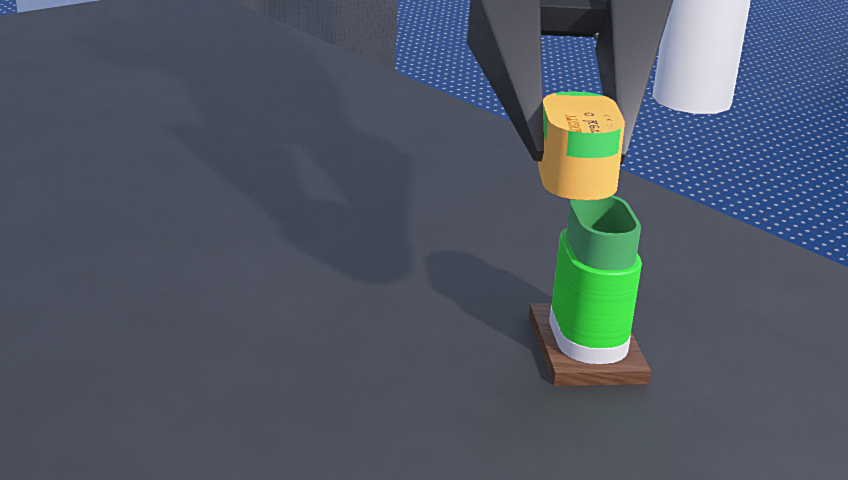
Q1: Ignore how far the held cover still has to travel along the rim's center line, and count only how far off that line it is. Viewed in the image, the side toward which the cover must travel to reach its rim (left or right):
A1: Right

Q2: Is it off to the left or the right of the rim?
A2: left

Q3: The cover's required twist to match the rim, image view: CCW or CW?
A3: CCW

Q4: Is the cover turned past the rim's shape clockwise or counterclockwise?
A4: clockwise

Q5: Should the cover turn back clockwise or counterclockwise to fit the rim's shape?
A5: counterclockwise

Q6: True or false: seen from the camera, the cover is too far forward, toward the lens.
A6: True

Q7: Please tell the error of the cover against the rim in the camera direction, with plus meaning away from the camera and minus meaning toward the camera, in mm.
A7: -11.8 mm
